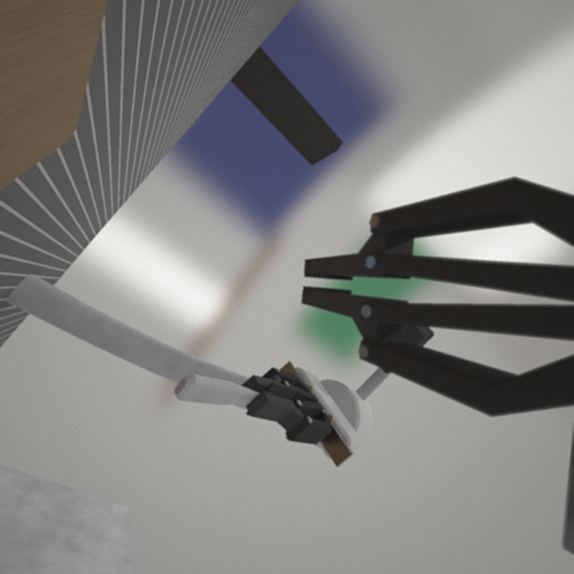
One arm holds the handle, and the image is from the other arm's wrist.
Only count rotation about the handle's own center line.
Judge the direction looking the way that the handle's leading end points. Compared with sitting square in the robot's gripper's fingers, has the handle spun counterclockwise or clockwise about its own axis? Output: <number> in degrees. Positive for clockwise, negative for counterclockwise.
+7
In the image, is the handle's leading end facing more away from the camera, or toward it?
toward
